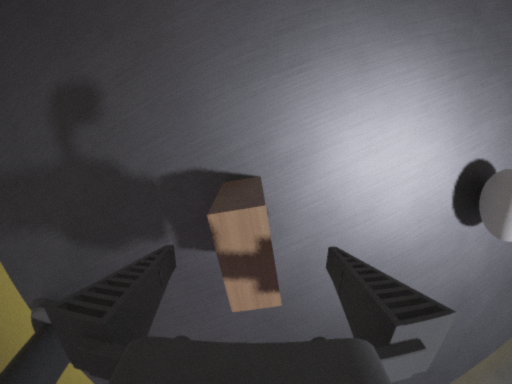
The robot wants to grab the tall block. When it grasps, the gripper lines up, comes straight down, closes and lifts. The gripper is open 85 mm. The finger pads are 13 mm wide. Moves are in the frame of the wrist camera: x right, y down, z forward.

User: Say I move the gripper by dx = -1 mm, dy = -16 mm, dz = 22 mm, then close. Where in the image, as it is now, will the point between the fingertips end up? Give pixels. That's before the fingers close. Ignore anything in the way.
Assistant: (250, 224)

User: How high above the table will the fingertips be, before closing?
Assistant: 31 mm

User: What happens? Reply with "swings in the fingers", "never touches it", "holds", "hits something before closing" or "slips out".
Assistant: holds

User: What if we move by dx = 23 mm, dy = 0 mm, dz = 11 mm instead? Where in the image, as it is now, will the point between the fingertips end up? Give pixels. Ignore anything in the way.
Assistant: (289, 253)

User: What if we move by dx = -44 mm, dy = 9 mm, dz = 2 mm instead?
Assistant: (175, 270)

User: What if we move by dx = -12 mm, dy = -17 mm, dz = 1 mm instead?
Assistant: (228, 226)

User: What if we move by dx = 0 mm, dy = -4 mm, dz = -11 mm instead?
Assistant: (250, 256)

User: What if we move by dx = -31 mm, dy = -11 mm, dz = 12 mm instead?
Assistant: (199, 234)

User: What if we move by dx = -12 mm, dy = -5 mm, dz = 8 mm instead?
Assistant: (230, 246)

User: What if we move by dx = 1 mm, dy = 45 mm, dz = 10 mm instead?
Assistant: (252, 322)

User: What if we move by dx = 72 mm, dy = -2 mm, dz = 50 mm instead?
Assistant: (346, 237)
